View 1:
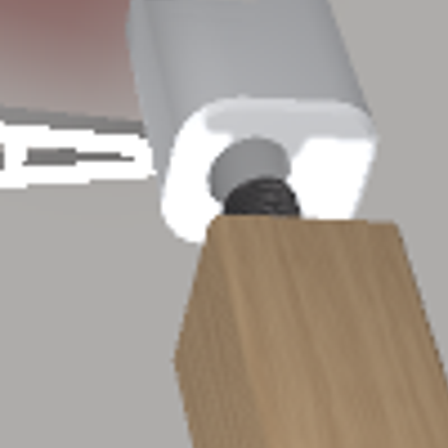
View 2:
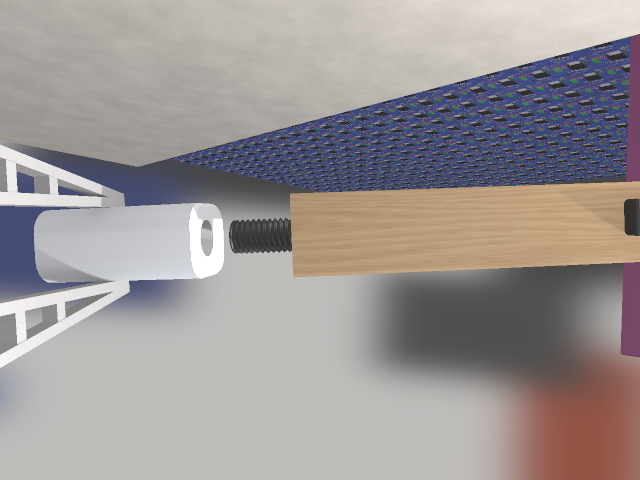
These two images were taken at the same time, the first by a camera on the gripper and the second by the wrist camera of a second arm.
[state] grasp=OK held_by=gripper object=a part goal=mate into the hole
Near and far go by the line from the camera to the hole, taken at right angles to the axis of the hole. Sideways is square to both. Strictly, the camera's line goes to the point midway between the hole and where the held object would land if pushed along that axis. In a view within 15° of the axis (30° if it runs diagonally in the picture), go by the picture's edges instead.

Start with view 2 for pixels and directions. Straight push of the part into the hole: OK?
Yes. It's lined up and straight, so slide it straight in.
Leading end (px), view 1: (258, 209)
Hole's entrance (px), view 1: (248, 174)
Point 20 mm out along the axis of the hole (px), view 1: (272, 263)
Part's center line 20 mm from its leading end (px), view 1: (283, 302)
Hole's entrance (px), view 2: (207, 238)
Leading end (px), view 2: (234, 237)
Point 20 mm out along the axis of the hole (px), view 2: (274, 235)
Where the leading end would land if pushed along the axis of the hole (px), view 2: (207, 238)
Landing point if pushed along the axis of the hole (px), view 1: (248, 174)
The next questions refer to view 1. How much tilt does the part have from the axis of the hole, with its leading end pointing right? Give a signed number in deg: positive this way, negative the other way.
0
